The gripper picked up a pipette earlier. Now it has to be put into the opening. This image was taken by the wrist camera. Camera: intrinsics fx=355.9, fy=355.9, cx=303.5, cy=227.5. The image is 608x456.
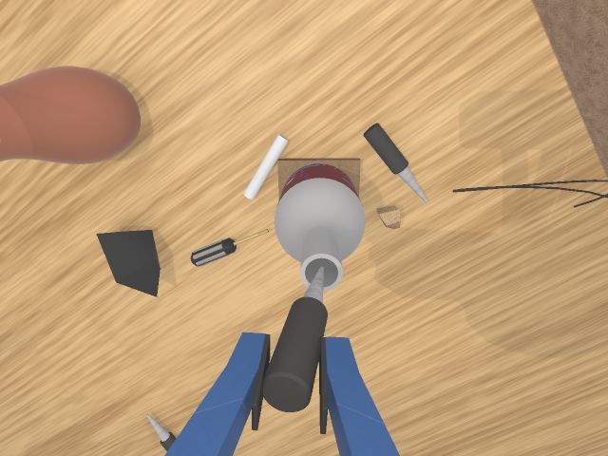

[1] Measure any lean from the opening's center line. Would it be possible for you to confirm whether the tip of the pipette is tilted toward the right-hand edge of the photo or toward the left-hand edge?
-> It is tilted toward the right-hand edge.

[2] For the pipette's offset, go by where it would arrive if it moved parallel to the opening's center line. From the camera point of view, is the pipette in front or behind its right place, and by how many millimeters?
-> In front, 4 mm
